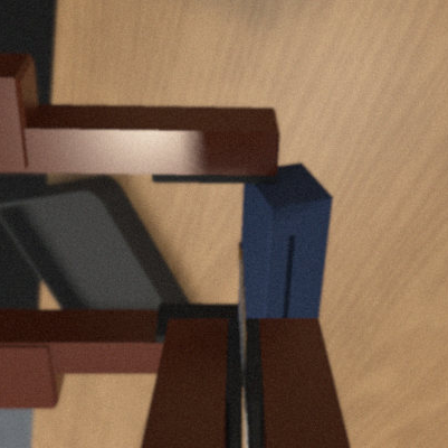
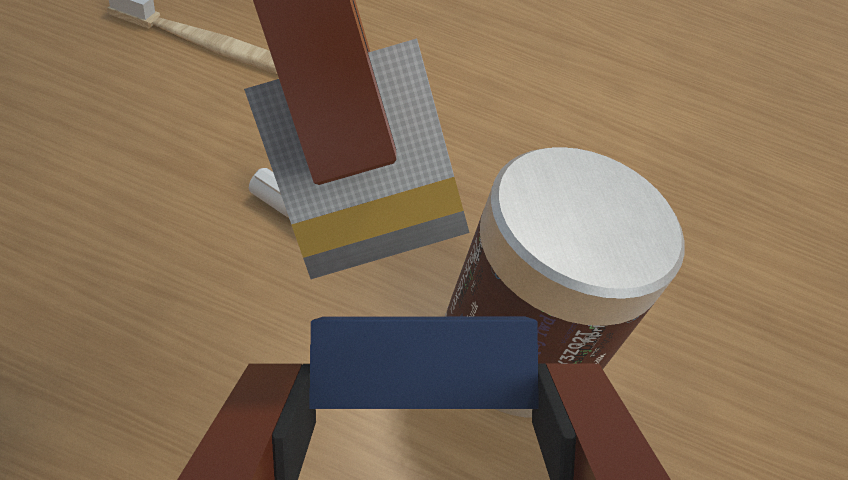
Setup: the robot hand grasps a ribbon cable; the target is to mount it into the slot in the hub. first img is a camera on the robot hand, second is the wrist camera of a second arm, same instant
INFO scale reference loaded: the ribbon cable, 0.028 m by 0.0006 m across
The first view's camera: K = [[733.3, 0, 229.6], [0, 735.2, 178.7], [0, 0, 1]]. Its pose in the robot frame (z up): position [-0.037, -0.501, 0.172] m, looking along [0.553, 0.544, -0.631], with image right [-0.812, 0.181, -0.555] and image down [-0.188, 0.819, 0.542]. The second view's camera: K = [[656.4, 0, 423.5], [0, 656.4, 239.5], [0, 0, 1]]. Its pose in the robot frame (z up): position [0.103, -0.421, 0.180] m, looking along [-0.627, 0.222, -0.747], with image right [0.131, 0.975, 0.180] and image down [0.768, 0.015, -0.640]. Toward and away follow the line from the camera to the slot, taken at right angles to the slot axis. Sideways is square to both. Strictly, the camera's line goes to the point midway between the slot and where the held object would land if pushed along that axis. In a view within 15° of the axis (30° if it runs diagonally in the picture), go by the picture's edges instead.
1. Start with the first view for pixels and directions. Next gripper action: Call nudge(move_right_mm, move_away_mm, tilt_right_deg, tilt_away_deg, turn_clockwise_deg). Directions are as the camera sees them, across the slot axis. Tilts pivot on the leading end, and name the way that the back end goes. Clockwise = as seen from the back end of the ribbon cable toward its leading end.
nudge(9.9, 13.1, 10, 24, 2)

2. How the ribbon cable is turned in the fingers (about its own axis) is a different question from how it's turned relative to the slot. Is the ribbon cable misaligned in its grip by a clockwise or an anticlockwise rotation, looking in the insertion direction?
Anticlockwise
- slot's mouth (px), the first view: (288, 291)
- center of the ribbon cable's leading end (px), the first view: (243, 310)
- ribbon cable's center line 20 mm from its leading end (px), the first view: (244, 360)
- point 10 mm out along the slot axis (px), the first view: (307, 320)
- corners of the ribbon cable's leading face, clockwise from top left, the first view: (238, 244), (242, 244), (248, 374), (245, 374)
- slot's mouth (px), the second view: (431, 318)
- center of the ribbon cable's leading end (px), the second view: (390, 255)
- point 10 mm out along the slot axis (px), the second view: (431, 265)
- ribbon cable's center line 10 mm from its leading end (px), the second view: (372, 200)
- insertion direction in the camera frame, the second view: [0.00, 1.00, -0.07]
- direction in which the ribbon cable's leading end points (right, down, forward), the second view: [0.27, 0.92, 0.28]
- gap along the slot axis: 11.3 mm
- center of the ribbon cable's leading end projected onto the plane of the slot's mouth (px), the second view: (389, 322)
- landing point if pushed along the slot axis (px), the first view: (224, 276)

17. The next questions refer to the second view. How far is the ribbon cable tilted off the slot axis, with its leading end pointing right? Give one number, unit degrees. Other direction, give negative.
+16

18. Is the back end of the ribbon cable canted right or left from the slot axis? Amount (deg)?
16° left
